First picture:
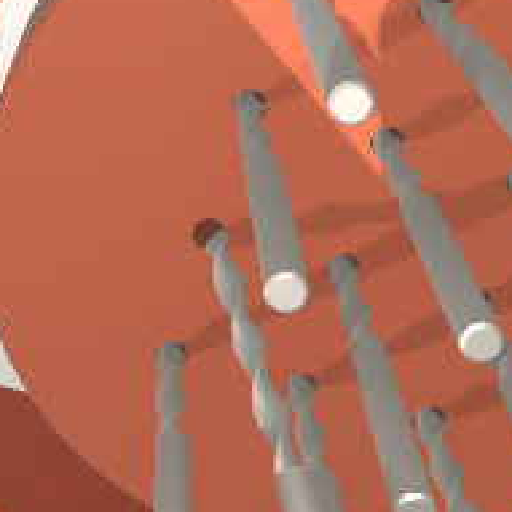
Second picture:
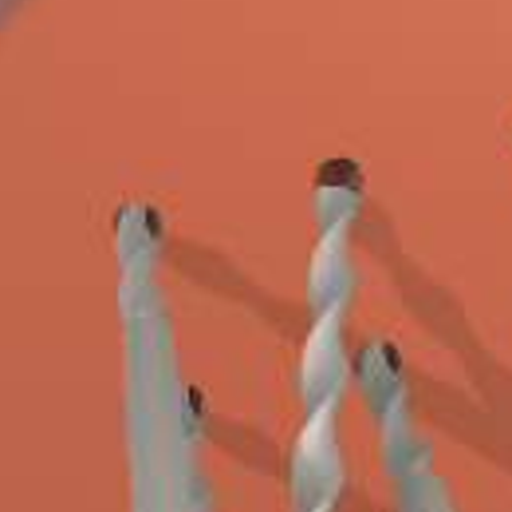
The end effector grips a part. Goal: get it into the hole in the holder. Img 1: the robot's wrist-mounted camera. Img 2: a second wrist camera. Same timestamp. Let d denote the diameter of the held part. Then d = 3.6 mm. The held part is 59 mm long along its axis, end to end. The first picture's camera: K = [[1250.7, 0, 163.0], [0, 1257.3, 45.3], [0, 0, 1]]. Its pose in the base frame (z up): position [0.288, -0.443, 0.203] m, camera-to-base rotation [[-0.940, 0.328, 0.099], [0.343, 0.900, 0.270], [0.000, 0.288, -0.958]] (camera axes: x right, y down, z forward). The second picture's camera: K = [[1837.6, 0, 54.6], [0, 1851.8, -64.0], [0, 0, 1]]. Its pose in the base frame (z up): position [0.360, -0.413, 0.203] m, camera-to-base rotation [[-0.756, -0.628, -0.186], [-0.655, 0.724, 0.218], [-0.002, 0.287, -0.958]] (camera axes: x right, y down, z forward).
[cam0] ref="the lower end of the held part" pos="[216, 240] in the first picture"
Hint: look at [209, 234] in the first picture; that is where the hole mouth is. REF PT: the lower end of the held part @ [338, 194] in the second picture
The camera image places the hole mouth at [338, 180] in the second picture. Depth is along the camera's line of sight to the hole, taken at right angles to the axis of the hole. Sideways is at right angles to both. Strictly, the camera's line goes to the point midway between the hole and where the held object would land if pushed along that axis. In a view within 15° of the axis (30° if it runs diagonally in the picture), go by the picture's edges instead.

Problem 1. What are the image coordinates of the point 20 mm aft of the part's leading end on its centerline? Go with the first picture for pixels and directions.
[259, 373]
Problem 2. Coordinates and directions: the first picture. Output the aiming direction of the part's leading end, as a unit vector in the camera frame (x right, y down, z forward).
[-0.19, -0.56, 0.81]
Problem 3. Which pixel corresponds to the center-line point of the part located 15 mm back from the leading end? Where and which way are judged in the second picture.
[328, 336]
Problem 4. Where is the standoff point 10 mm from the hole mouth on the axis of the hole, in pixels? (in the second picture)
[358, 237]
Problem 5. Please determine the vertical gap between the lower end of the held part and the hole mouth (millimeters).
0.5
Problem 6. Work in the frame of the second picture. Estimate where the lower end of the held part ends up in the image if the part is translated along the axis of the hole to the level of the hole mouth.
[337, 192]
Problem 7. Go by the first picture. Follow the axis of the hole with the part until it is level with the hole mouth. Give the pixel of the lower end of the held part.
[216, 238]
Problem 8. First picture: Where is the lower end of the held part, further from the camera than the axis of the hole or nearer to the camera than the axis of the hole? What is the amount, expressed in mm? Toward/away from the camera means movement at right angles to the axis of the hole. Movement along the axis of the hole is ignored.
0.6 mm further
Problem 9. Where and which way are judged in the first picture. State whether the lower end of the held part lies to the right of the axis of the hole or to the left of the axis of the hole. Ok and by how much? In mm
0.8 mm right
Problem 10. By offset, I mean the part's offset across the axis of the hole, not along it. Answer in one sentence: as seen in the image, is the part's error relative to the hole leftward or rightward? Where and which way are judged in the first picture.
Its error is rightward.
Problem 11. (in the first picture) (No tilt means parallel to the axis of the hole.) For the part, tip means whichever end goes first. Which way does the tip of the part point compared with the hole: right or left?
Left
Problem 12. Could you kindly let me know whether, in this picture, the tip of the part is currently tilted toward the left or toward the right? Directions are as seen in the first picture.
The tip is tilted toward the left.
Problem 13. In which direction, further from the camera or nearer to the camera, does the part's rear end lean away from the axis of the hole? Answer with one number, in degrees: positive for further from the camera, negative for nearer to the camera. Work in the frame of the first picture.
19
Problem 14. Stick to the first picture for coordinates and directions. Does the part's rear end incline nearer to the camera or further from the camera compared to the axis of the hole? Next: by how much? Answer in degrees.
19 deg further
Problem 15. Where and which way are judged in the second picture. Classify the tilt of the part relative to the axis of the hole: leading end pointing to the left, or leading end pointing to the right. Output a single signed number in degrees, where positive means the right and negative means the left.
16
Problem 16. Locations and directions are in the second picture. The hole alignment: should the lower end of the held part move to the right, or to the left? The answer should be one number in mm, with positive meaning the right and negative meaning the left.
0.4
